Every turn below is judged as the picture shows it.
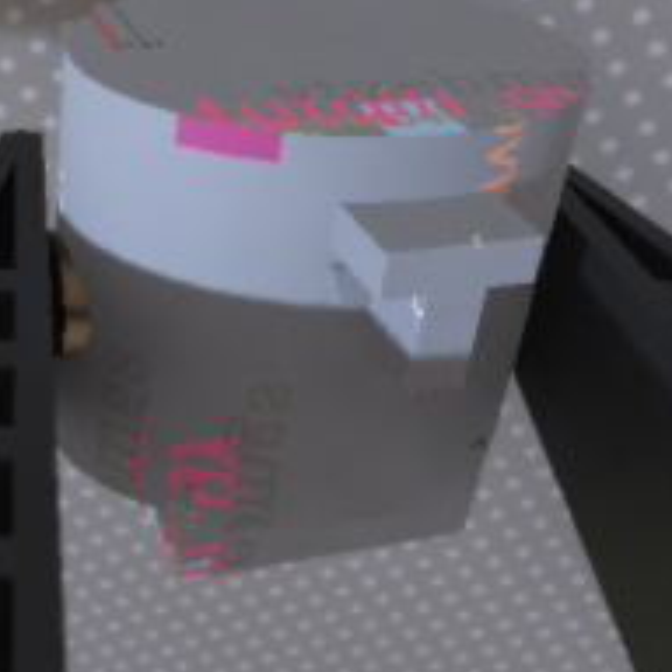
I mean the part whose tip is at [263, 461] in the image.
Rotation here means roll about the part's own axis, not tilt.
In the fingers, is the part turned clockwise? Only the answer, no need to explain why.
No
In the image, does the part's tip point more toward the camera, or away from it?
Away
